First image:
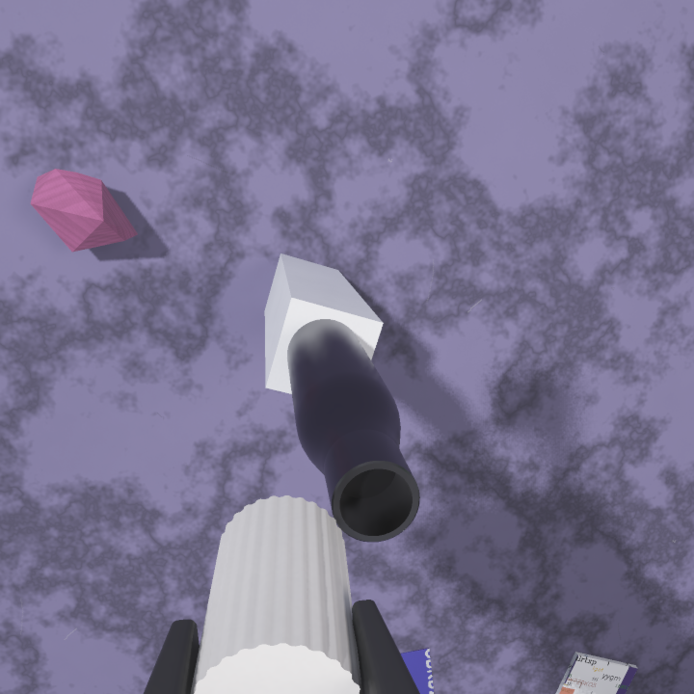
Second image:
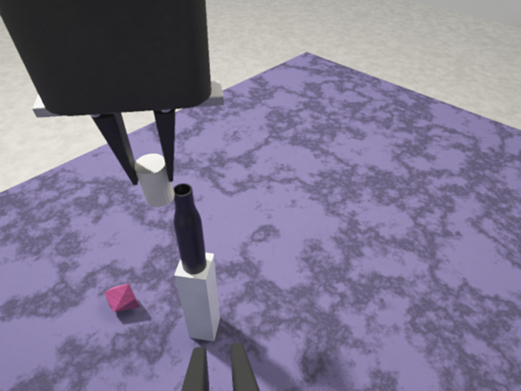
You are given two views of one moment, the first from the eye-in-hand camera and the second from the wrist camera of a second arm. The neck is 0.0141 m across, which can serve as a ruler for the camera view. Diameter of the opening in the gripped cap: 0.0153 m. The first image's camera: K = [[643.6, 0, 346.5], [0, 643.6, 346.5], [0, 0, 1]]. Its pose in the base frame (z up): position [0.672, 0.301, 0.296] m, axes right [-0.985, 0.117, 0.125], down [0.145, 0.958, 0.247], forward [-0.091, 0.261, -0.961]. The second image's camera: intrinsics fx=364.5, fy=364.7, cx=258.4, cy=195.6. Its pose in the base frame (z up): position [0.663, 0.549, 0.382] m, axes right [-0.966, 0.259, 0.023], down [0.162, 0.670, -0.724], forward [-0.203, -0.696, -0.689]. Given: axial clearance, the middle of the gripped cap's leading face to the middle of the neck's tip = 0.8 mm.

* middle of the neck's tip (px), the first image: (376, 502)
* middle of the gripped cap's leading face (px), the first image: (282, 550)
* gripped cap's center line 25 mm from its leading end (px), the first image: (277, 676)
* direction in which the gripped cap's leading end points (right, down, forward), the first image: [-0.07, -0.29, 0.95]
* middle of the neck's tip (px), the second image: (182, 189)
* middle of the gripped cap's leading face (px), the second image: (160, 196)
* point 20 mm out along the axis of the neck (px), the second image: (178, 167)
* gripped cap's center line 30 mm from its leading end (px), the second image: (150, 164)
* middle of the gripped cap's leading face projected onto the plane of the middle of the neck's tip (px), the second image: (160, 197)
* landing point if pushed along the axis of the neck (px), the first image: (282, 548)

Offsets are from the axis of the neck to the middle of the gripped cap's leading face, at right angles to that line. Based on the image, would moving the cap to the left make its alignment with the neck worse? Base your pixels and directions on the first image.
Yes

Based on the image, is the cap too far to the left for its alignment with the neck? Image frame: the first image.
Yes

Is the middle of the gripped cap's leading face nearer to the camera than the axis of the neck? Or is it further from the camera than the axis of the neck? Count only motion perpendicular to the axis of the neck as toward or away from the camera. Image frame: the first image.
further

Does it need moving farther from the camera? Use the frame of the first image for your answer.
No.

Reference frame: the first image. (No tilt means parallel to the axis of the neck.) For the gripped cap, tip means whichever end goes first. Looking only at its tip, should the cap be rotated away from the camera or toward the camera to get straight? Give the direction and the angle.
Away from the camera, 2°

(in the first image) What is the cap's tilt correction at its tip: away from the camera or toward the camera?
The tip needs 2° away from the camera.
